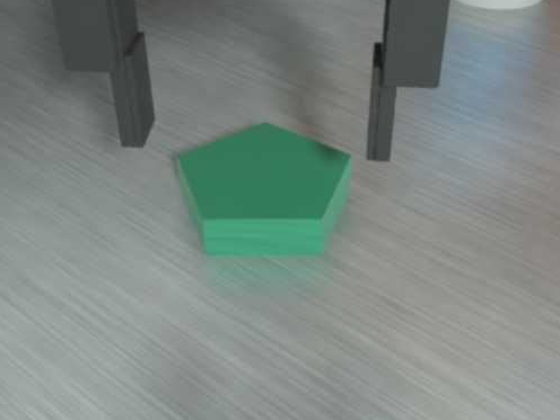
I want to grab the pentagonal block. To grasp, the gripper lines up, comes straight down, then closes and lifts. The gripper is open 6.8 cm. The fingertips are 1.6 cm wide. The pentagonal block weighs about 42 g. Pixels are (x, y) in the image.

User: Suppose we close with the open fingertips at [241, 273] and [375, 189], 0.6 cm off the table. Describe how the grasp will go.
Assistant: It slips out as the fingers close.
